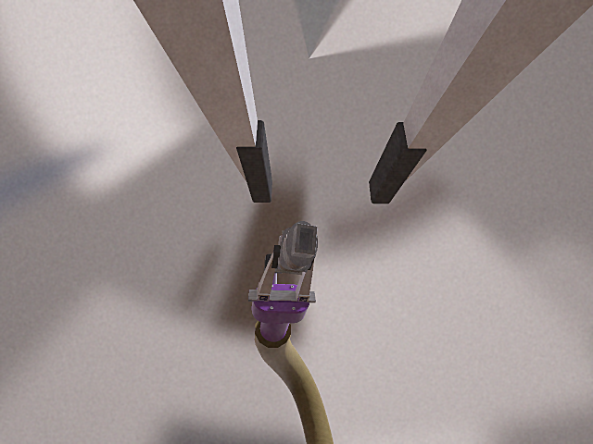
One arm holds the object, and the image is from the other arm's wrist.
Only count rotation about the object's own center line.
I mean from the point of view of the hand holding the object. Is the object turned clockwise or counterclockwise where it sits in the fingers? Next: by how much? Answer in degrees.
counterclockwise, 4°
